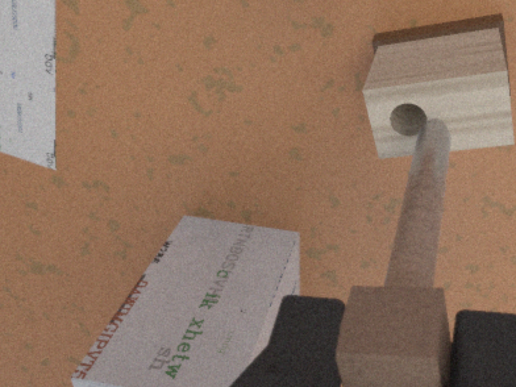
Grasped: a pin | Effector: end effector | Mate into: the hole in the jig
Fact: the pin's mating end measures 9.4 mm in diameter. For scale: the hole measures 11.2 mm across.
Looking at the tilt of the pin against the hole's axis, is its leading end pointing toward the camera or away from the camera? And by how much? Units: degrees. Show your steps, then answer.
Leading end at (436, 128)
50 mm back along its center line: (415, 247)
If it were straight, that would be at (427, 246)
The difference has a component of 2.9 px away from the camera
At about 3.67 px/mm, that's 2.9 / 3.67 = 0.8 mm
Its tail end leans asin(0.8 / 50) = 1° that way, so its leading end points toward the camera
Answer: 1° toward
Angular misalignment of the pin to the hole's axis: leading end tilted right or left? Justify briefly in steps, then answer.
Leading end at (436, 128)
50 mm back along its center line: (415, 247)
If it were straight, that would be at (427, 246)
The difference has a component of 12.2 px left
At about 4.88 px/mm, that's 12.2 / 4.88 = 2.5 mm
Its tail end leans asin(2.5 / 50) = 3° that way, so its leading end points right
Answer: right
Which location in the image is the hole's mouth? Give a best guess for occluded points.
(408, 119)
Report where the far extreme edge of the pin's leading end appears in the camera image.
(434, 137)
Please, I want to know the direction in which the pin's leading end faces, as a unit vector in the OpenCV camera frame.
[0.19, -0.50, 0.84]
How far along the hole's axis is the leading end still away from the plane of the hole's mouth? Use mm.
5.6 mm
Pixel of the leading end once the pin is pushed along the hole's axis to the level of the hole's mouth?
(436, 118)
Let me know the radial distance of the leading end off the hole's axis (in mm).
8.4
